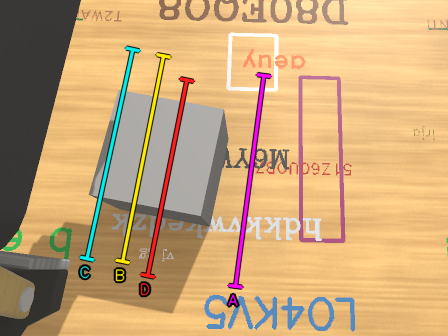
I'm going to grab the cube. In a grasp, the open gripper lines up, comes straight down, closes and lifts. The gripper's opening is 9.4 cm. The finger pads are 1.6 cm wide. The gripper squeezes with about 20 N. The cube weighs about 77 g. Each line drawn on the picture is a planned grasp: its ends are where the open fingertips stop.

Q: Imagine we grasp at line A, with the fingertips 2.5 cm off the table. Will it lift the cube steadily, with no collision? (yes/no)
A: no
